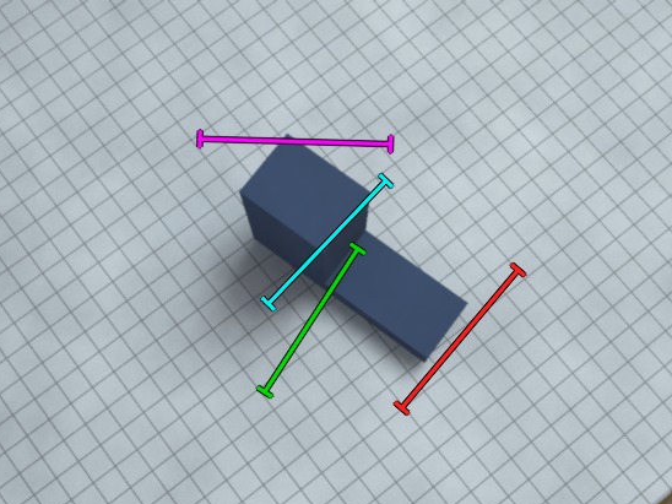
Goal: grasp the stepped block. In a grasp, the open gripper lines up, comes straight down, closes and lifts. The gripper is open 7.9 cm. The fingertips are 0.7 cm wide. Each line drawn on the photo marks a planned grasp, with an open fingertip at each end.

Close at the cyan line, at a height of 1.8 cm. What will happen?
It's held firmly, and lifts cleanly.
